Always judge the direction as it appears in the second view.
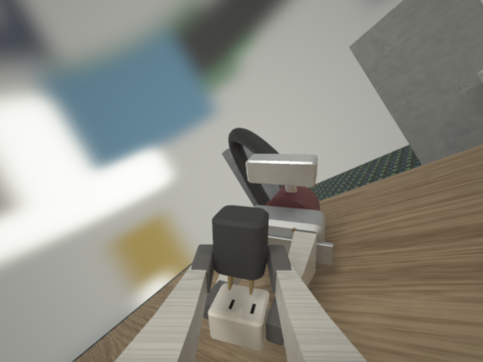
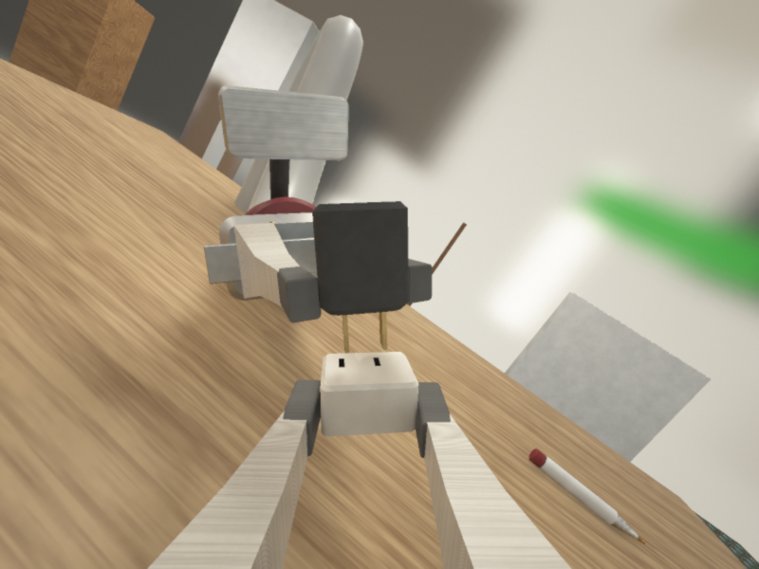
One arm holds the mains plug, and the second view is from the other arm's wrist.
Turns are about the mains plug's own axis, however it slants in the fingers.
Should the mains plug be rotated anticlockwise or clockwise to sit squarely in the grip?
anticlockwise
